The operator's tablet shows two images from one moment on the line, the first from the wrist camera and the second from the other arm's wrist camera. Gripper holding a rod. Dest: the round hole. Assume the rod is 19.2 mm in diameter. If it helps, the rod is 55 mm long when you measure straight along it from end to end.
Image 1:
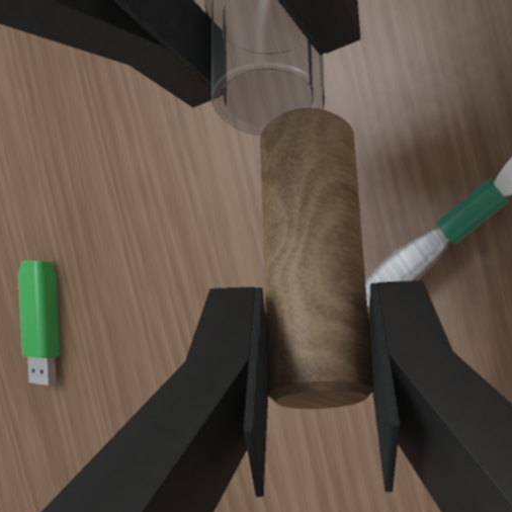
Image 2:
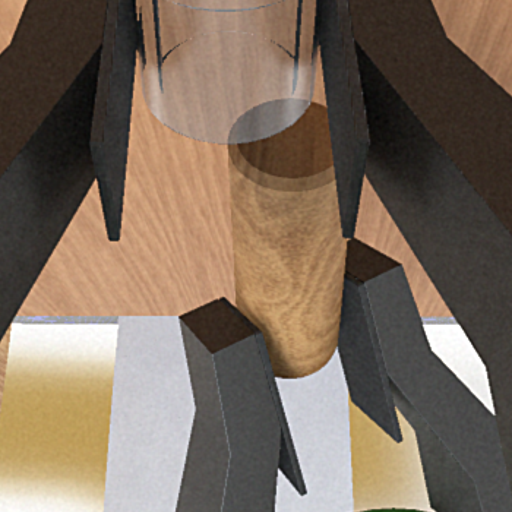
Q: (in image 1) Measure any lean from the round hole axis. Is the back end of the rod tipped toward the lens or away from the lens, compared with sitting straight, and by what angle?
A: Toward the lens, 1.9°
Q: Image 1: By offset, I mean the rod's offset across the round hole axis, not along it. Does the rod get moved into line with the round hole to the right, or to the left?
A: left
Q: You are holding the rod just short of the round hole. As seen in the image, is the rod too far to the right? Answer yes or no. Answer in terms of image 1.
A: Yes
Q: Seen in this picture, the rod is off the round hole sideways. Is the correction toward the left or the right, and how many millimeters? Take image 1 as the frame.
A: Toward the left, 7.8 mm
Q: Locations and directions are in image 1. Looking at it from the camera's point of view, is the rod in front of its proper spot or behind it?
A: front
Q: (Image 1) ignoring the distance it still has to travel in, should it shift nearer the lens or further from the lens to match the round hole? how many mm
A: further from the lens, 5.1 mm
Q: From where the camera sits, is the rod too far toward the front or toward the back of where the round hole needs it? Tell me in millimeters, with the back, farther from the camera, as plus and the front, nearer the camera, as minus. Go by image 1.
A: -5.1 mm
